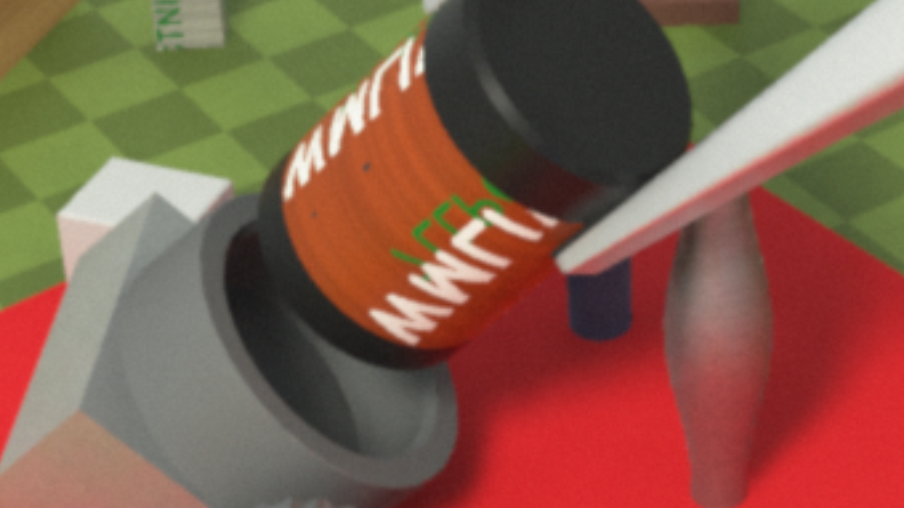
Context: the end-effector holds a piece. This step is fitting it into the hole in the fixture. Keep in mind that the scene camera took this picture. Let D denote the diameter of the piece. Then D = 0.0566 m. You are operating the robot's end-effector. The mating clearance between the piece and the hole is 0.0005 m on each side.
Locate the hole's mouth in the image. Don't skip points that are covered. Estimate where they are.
(333, 336)
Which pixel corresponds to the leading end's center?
(367, 257)
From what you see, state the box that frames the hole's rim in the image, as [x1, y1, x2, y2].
[230, 225, 430, 451]
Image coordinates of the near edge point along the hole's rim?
(275, 383)
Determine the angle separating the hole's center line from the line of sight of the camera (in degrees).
58°
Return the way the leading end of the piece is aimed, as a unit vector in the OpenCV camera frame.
[-0.62, 0.55, 0.56]
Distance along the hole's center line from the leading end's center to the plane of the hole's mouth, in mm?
15.2 mm
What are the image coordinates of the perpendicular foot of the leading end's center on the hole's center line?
(381, 297)
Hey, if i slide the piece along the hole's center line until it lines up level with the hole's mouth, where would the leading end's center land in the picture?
(319, 295)
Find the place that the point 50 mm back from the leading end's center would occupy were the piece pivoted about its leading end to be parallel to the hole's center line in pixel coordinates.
(529, 126)
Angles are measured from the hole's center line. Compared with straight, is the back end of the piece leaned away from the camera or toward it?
Toward the camera
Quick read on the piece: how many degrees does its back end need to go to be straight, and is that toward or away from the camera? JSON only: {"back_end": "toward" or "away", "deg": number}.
{"back_end": "away", "deg": 15}
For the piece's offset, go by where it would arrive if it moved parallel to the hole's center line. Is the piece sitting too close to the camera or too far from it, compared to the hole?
Too far
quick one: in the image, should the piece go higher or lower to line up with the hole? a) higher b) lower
b
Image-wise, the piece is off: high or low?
High
